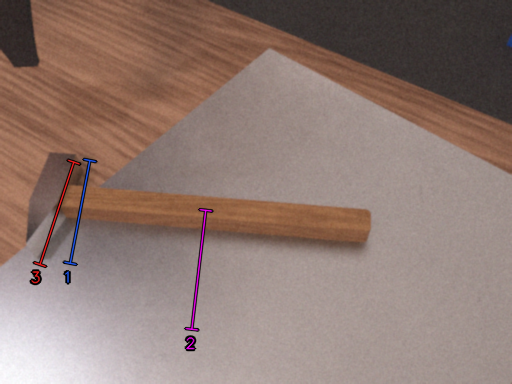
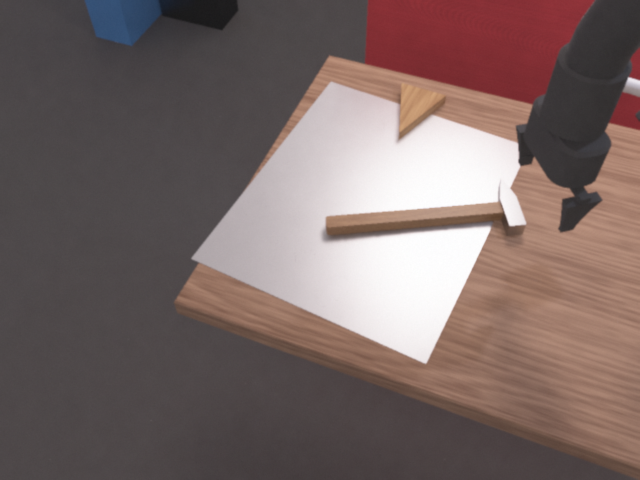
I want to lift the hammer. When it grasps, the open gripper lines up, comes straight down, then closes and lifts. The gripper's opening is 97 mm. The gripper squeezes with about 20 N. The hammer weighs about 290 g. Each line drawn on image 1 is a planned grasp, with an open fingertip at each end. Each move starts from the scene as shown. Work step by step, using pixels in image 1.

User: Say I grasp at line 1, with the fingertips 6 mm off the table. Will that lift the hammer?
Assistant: Open fingertips: [89, 160] and [70, 263]
Way in: clear.
The fingers overlap it by 16 mm from their tips.
Width at the pads: 46 mm
Once gripped, the pads press on it head-on.
Weight: about 290 g
Center of mass: [78, 197], 4 mm horizontally from the middle of where it's gripped
The pads can hold that.
Answer: Yes

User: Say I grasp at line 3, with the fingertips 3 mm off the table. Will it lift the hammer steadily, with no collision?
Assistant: Open fingertips: [40, 264] and [73, 162]
Way in: clear.
The fingers overlap it by 19 mm from their tips.
Width at the pads: 84 mm
Once gripped, the pads press on it head-on.
Weight: about 290 g
Center of mass: [78, 197], 17 mm horizontally from the middle of where it's gripped
The pads can hold that.
Answer: Yes
